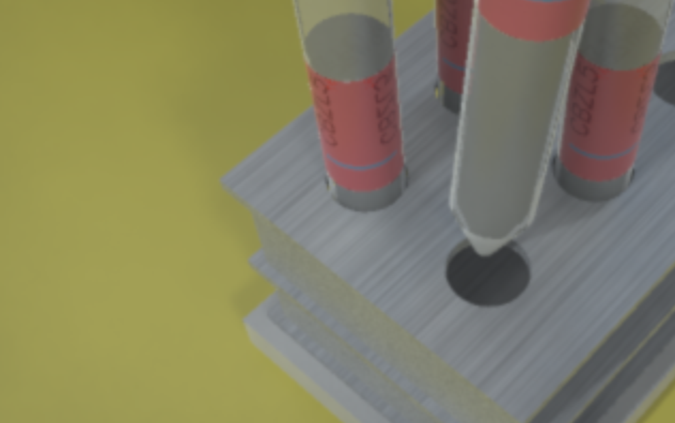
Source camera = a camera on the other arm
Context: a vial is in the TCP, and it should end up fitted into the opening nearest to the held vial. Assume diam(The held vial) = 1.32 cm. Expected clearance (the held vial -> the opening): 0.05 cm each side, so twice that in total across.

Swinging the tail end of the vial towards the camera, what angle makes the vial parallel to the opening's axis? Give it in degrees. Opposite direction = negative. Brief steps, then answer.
If it were straight, the vial would be seen about 33° from end-on
It's seen about 35° from end-on
Its tail end leans 35 - 33 = 2° farther from the camera, so its tip points closer to the camera
Final answer: 2

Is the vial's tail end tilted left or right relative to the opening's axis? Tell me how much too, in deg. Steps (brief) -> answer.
Tip at [484, 247]
30 mm back along its center line: [508, 123]
If it were straight, that would be at [489, 125]
The difference has a component of 18.9 px right
At about 7.36 px/mm, that's 18.9 / 7.36 = 2.6 mm
Its tail end leans asin(2.6 / 30) = 5° that way, so its tip points left
Final answer: 5° right

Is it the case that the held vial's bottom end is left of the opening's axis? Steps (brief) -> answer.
Tip at [484, 247], opening at [488, 269]
Gap along the axis ≈ 2.2 mm
Pushed straight in, it lands at [484, 254]
Its miss has a component of 4.4 px left
Scale that way ≈ 6.11 px/mm
Offset = 4.4 / 6.11 = 0.7 mm
Final answer: yes

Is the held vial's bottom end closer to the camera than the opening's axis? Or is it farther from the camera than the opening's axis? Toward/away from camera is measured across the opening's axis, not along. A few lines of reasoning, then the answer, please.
Tip at [484, 247], opening at [488, 269]
Gap along the axis ≈ 2.2 mm
Pushed straight in, it lands at [484, 254]
Its miss has a component of 14.7 px farther from the camera
Scale that way ≈ 5.17 px/mm
Offset = 14.7 / 5.17 = 2.8 mm
Final answer: farther
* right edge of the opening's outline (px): [531, 271]
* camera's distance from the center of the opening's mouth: 16.2 cm
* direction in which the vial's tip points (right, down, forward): [-0.09, 0.49, 0.87]
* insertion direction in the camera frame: [0.00, 0.48, 0.88]
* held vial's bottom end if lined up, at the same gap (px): [488, 262]
